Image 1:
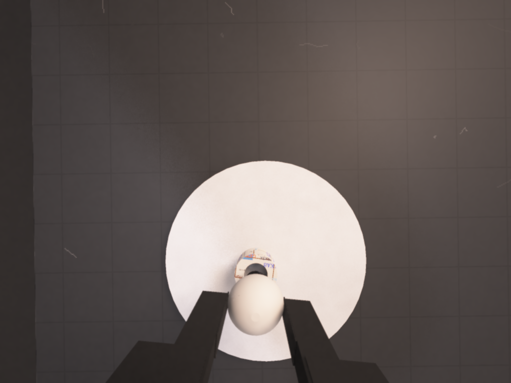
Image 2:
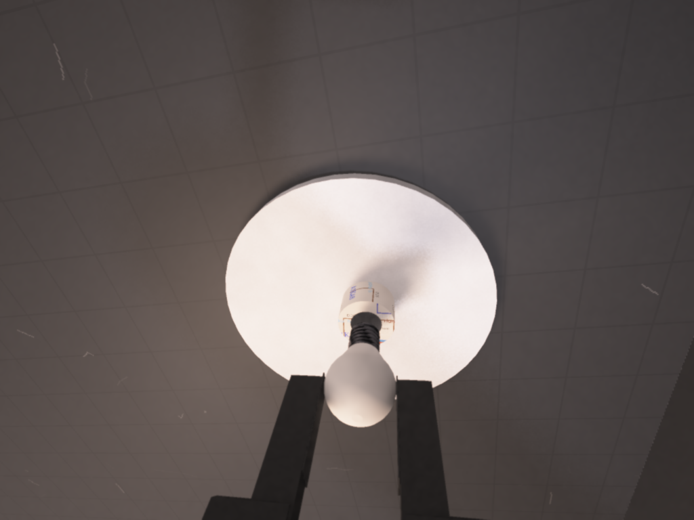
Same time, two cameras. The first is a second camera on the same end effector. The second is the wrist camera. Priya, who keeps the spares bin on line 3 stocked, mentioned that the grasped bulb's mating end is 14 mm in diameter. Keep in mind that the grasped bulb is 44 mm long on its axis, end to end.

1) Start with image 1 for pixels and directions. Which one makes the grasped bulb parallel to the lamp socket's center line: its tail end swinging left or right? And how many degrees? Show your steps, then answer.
Leading end at (255, 281)
30 mm back along its center line: (255, 303)
If it were straight, that would be at (255, 303)
The difference has a component of 0.0 px left
At about 2.04 px/mm, that's 0.0 / 2.04 = 0.0 mm
Its tail end leans asin(0.0 / 30) = 0° that way
=> 0 degrees
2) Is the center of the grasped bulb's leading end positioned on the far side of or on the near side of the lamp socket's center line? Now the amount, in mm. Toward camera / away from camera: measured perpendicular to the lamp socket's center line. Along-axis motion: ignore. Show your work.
Image 1: leading end at (255, 281), lamp socket at (255, 274)
Image 2: leading end at (365, 333), lamp socket at (366, 324)
Let g be the gap along the axis, d the offset away from image 1's camera, and s the offset to the right in image 1
s ≈ -0.2 mm
In image 1 it looks 3.8 mm out along the axis: 0.31 g + 0.95 d = 3.8
In image 2 it looks 4.1 mm out along the axis: 0.64 g - 0.76 d + 0.16 s = 4.1
Solving: g = 8.1 mm, d = 1.4 mm
=> 1.4 mm to the far side
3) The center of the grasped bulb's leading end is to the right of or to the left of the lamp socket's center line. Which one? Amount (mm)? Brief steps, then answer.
Leading end at (255, 281), lamp socket at (255, 274)
Gap along the axis ≈ 8.1 mm
Pushed straight in, it lands at (255, 277)
Its miss has a component of 0.3 px left
Scale that way ≈ 1.56 px/mm
Offset = 0.3 / 1.56 = 0.2 mm
=> 0.2 mm left
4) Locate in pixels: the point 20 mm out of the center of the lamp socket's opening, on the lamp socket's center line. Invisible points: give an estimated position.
(255, 286)
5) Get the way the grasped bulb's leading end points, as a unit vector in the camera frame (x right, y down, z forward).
[0.00, 0.00, 1.00]
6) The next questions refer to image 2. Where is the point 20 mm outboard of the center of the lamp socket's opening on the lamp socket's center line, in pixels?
(363, 354)
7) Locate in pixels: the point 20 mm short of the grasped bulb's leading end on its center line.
(362, 366)
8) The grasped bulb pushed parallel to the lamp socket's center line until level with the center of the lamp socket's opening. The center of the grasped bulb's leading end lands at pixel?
(366, 322)
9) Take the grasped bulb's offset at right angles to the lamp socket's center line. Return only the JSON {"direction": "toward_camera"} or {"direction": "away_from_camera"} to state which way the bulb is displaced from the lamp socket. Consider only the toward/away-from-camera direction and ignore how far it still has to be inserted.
{"direction": "toward_camera"}
